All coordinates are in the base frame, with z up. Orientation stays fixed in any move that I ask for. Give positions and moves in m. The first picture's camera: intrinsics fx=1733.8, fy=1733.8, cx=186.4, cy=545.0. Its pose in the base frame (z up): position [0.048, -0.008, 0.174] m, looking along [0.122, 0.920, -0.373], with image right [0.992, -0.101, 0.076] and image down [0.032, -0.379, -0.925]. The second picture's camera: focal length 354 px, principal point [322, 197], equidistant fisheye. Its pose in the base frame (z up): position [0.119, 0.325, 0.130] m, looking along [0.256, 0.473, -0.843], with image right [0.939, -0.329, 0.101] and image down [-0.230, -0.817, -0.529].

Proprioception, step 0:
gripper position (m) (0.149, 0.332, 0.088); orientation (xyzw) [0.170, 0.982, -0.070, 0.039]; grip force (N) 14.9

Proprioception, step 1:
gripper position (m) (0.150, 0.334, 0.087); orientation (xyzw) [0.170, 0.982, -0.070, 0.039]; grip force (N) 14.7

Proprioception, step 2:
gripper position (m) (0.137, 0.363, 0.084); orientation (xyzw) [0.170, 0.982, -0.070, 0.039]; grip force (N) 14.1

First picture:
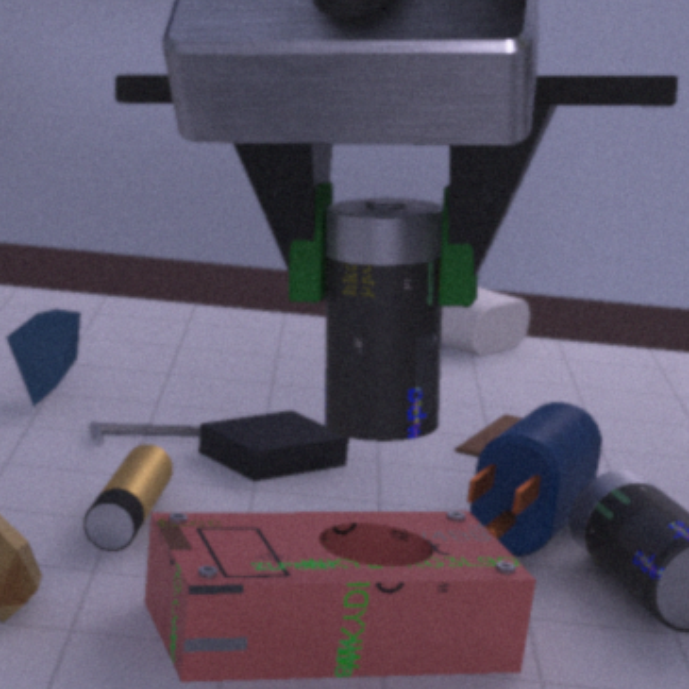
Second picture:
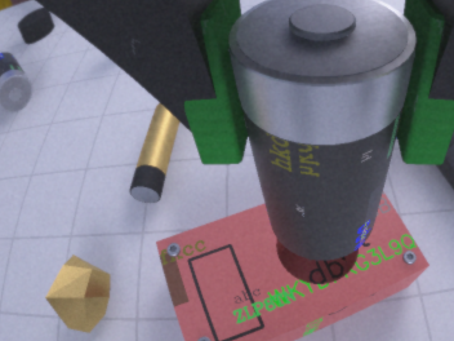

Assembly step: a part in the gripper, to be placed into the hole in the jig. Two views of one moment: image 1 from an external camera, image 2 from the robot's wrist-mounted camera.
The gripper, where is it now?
(0.137, 0.363, 0.084)
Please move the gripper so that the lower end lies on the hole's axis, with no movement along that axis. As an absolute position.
(0.140, 0.367, 0.084)
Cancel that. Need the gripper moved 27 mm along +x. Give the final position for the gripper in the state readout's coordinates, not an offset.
(0.164, 0.363, 0.084)
